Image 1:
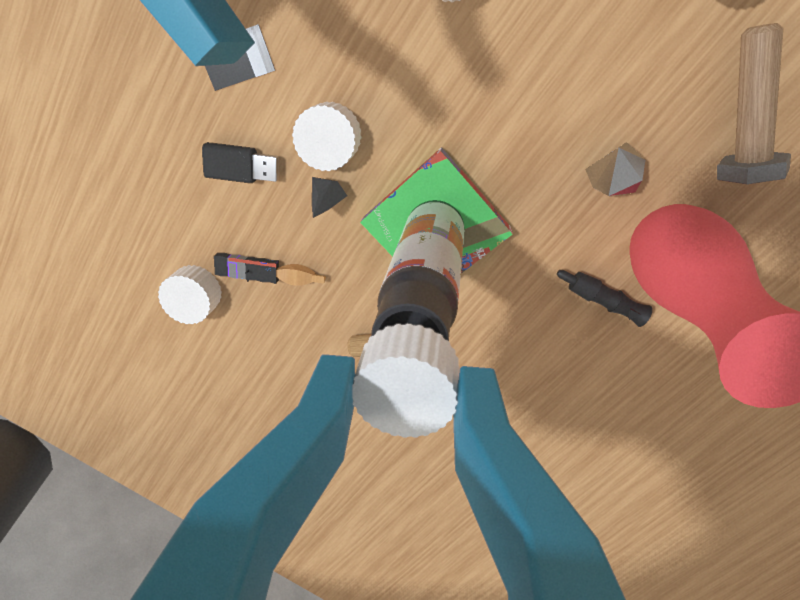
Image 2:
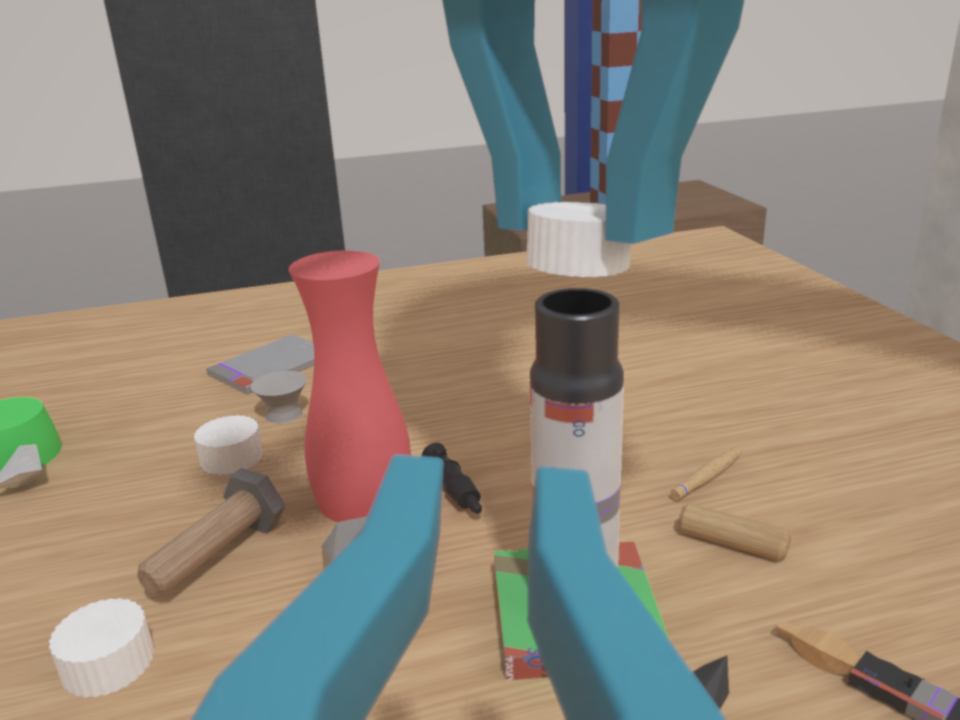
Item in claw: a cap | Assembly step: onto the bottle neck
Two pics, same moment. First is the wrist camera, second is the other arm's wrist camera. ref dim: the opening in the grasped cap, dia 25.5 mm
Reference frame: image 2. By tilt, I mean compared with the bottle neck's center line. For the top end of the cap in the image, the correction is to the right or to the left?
left

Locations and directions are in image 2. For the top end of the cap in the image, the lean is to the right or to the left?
right

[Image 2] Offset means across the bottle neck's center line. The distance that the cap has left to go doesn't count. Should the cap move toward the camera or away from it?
toward

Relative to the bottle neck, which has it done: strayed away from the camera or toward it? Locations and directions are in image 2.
away

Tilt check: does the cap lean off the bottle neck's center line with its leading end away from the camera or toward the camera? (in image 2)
toward
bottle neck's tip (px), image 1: [409, 339]
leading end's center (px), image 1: [409, 364]
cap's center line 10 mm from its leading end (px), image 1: [405, 386]
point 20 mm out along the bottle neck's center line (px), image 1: [401, 375]
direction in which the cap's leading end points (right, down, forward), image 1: [0.13, -0.52, 0.85]
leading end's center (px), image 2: [577, 263]
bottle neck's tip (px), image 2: [576, 301]
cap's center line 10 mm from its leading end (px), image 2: [579, 229]
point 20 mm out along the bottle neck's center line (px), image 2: [577, 235]
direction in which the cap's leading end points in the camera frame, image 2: [-0.02, 0.94, 0.35]
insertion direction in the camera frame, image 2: [0.04, 0.90, 0.43]
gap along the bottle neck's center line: 10.7 mm
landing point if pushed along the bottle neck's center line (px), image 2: [577, 298]
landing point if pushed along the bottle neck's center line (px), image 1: [413, 346]

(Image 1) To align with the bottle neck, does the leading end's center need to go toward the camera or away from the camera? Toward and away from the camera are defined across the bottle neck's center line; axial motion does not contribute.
toward

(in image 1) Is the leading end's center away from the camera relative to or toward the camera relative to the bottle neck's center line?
away
